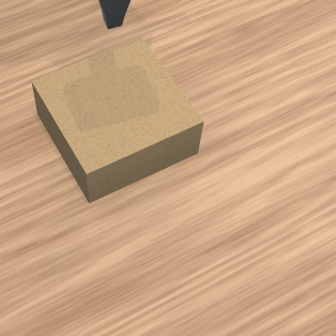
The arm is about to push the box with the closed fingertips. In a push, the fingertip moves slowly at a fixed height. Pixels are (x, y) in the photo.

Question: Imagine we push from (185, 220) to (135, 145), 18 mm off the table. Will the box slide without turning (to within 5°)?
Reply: Yes.

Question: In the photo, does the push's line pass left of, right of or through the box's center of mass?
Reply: Through it

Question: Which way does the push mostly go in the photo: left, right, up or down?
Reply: up
